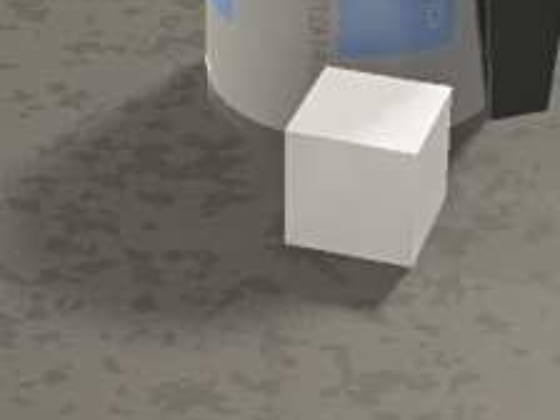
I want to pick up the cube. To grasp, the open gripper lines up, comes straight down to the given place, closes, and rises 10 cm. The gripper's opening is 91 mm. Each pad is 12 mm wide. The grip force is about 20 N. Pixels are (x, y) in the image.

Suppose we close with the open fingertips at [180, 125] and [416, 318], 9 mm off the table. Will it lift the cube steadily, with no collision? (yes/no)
no
